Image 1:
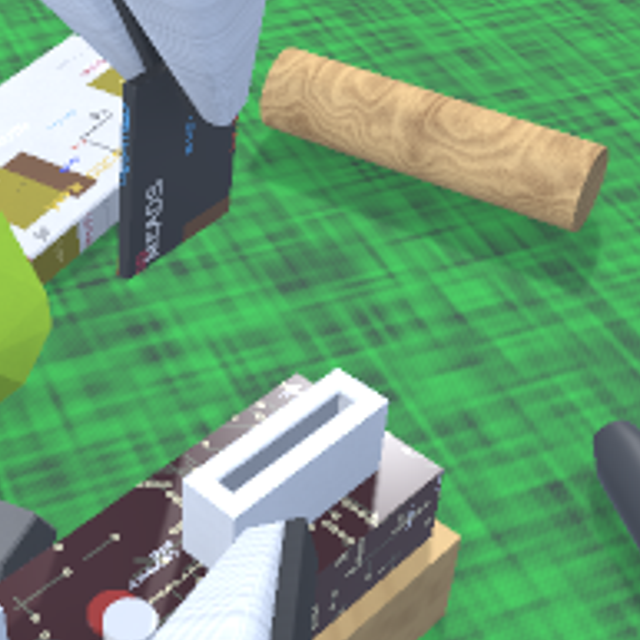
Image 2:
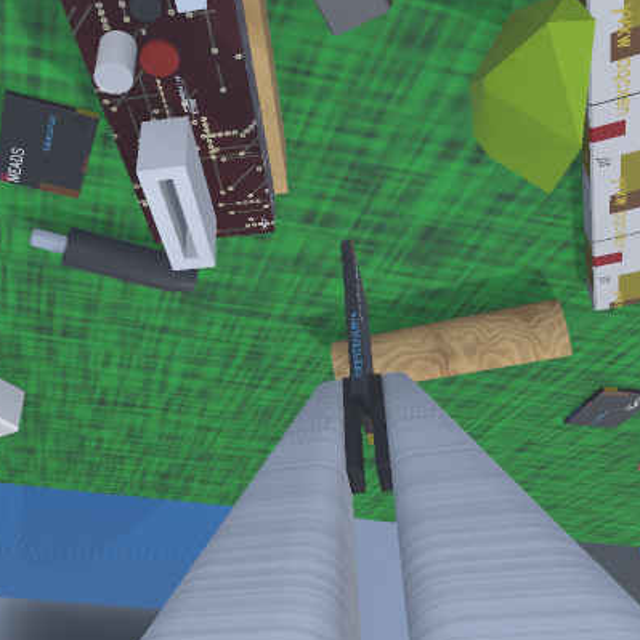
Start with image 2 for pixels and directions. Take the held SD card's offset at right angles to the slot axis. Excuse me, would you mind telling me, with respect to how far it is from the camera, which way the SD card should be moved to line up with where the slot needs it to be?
Nearer the camera
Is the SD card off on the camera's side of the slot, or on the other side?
the other side
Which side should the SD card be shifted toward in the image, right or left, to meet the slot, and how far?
Left, 35.5 mm
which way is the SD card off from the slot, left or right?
right
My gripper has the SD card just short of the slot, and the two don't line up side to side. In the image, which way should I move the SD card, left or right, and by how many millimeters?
Left, 35.5 mm
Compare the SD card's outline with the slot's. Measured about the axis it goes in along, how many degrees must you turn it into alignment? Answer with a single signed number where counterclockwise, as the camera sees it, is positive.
-6 degrees
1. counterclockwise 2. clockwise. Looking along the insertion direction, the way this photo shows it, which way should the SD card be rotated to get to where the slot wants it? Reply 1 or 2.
2
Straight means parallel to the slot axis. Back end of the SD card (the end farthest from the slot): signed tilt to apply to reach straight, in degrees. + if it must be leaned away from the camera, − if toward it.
-3°
